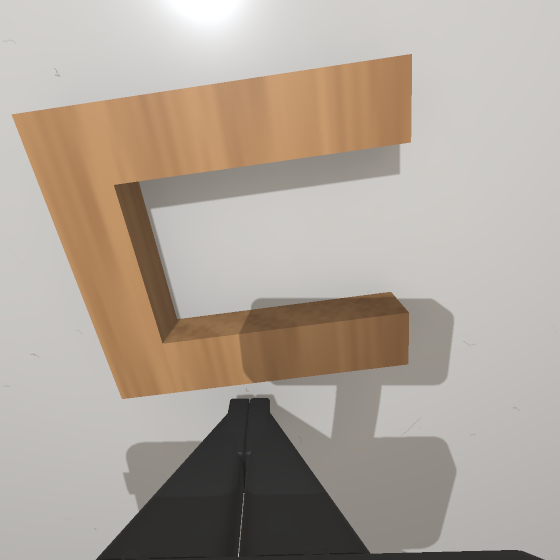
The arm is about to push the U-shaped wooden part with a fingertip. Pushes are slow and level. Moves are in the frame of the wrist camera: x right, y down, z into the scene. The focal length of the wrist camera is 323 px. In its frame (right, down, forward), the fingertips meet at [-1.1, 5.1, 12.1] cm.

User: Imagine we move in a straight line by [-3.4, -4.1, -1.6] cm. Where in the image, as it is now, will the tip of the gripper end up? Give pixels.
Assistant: [141, 311]

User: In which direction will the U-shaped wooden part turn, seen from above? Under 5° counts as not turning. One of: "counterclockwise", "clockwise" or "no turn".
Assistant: clockwise
